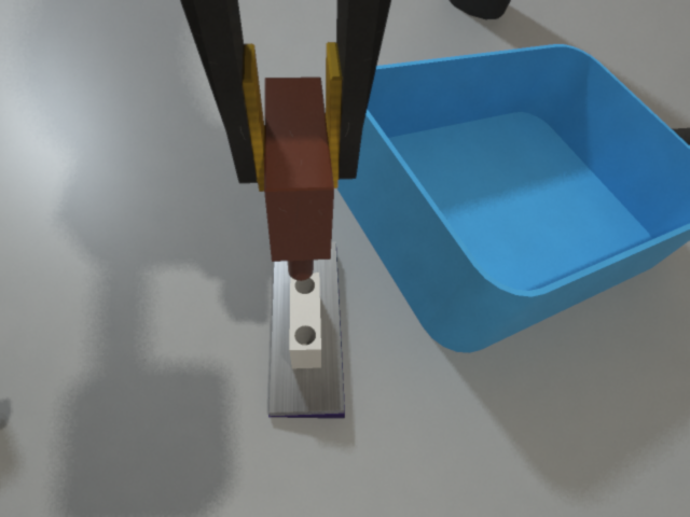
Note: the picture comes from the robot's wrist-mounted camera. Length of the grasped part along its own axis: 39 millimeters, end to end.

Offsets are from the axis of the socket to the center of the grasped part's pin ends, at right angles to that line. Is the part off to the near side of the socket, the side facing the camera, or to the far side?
near
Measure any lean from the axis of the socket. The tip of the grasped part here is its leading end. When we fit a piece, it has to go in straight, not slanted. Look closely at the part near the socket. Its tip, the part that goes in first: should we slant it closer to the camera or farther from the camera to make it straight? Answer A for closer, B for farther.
B
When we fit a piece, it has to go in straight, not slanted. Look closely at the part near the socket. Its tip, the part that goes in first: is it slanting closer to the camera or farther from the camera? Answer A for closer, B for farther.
A
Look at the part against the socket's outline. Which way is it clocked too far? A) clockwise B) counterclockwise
B
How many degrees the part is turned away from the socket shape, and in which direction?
2° counterclockwise
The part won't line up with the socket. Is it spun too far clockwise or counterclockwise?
It's spun 2° too far counterclockwise.
